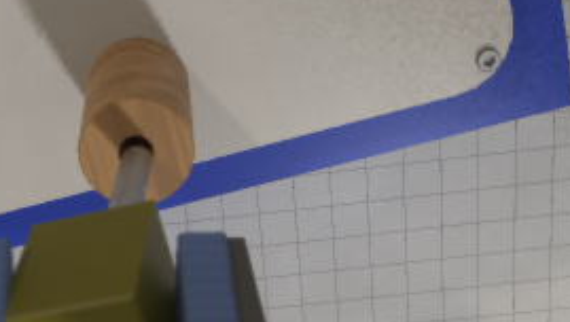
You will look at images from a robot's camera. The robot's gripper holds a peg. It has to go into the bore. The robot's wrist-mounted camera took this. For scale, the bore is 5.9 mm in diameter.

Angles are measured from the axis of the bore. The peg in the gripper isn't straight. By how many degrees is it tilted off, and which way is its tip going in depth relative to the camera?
3°, tip toward the camera
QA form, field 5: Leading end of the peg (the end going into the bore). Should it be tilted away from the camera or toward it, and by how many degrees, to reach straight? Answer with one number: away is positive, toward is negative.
3°
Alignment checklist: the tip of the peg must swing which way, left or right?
left
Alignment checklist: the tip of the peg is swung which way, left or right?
right
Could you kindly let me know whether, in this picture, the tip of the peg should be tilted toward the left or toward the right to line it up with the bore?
The tip should be tilted toward the left.
